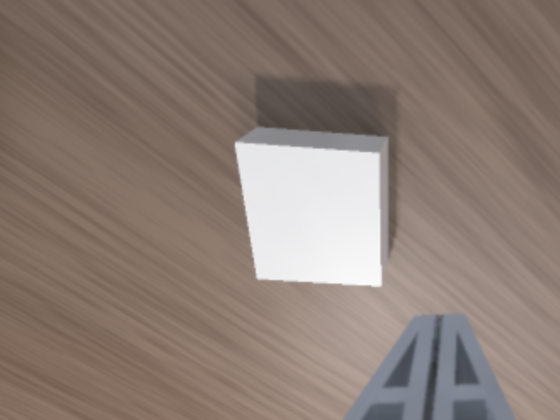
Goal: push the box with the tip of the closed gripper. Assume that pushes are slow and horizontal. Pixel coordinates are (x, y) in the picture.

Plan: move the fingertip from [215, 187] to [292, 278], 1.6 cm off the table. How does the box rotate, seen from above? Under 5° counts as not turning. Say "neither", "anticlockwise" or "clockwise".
anticlockwise
